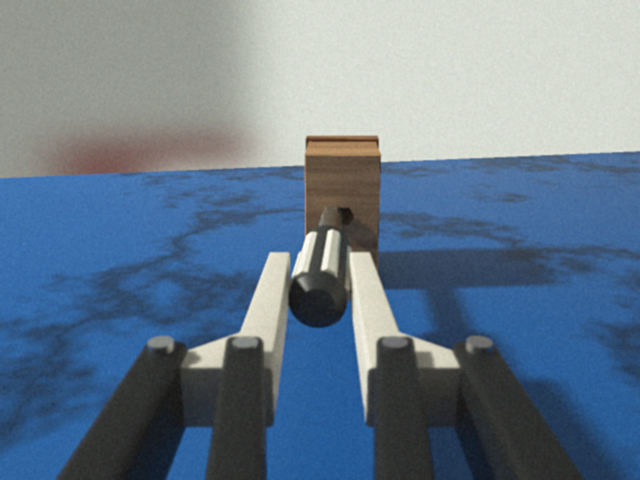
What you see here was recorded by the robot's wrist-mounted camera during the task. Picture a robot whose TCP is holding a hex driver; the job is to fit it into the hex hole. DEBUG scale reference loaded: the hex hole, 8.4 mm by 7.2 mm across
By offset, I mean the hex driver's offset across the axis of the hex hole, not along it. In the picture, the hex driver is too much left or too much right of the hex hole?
Too much left
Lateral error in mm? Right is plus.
-4.5 mm
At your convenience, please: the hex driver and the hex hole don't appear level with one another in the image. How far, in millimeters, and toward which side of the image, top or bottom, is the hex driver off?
Toward the top, 1.0 mm
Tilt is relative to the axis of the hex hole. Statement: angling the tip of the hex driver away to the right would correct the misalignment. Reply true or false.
false
